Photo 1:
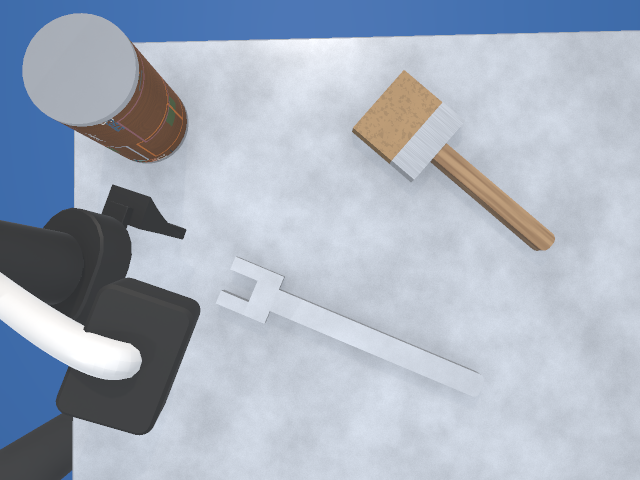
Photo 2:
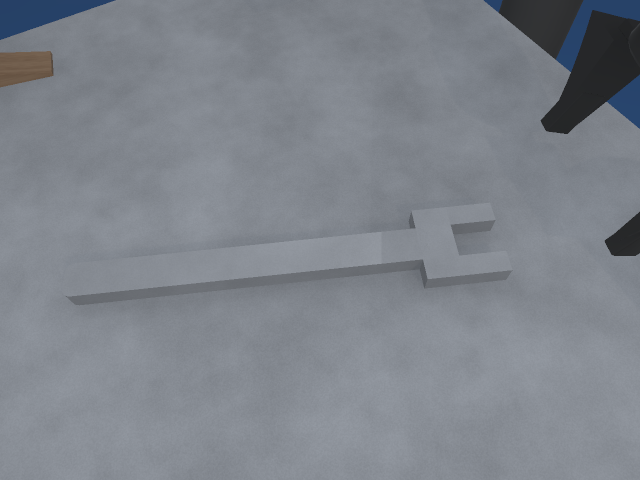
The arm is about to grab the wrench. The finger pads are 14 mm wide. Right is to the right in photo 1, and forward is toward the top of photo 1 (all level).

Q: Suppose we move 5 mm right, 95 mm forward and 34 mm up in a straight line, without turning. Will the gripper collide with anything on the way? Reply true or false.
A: true
